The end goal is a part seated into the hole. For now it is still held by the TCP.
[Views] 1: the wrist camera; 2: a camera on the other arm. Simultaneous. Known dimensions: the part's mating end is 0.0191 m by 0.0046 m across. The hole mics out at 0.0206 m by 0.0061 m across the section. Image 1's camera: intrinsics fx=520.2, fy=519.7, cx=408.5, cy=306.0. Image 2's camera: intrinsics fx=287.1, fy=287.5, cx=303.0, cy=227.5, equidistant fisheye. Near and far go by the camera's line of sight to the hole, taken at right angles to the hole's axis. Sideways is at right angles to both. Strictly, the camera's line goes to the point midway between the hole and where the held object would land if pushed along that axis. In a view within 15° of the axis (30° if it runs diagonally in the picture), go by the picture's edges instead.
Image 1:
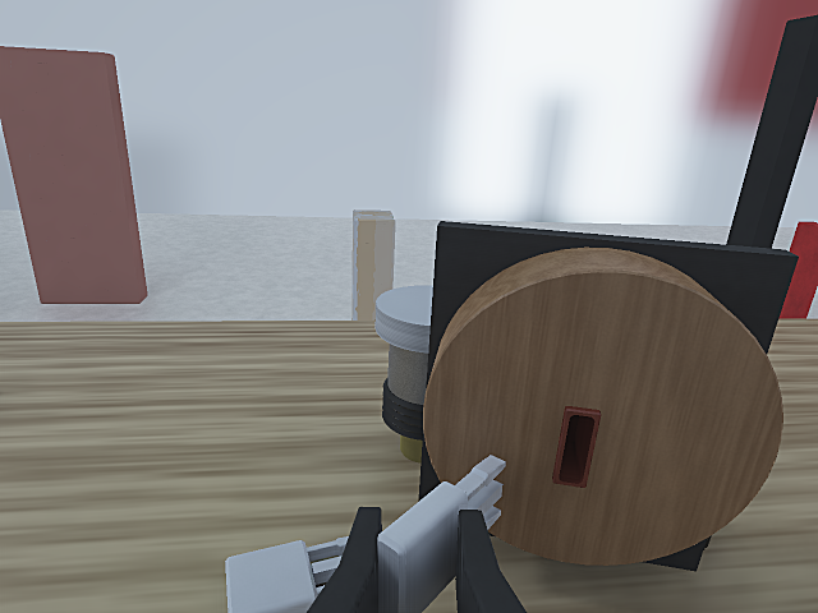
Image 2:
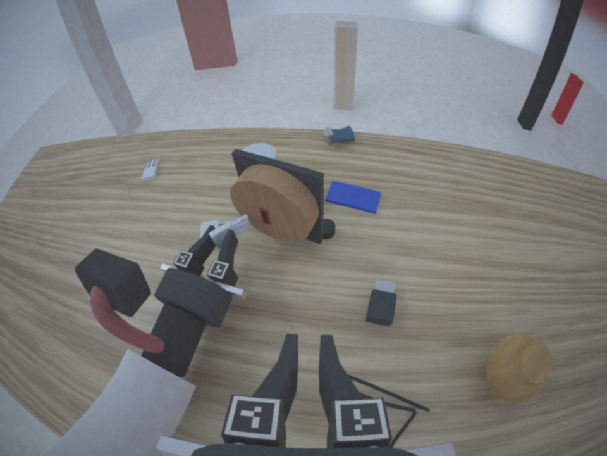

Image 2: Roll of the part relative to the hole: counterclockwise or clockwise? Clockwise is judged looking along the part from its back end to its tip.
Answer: Counterclockwise

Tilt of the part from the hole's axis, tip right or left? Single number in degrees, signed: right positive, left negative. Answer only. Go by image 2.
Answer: 26

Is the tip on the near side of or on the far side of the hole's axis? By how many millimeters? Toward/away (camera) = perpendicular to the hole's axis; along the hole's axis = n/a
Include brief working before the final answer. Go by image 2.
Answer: Image 2: tip at (248, 220), hole at (264, 217)
Image 1: tip at (495, 485), hole at (576, 450)
Let g be the gap along the axis, d the offset away from image 2's camera, and s the offset to the right in image 2
s ≈ -11.2 mm
In image 2 it looks 12.3 mm out along the axis: 0.89 g + 0.46 d + 0.01 s = 12.3
In image 1 it looks -22.0 mm across the axis (right is positive): -0.73 d + 0.68 s = -22.0
Solving: g = 3.8 mm, d = 19.7 mm
Answer: Far side, 19.7 mm

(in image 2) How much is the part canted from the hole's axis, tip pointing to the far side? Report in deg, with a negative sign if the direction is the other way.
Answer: -15
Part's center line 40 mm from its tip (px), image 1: (395, 580)
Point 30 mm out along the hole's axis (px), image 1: (593, 538)
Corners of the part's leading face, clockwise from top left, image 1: (490, 454), (505, 461), (500, 516), (485, 508)
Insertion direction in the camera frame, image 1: [0.18, -0.34, 0.92]
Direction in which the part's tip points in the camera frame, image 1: [0.64, -0.24, 0.73]
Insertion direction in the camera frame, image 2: [0.43, -0.76, 0.49]
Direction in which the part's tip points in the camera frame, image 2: [0.82, -0.49, 0.29]
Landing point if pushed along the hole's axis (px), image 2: (250, 218)
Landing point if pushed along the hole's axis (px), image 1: (495, 476)
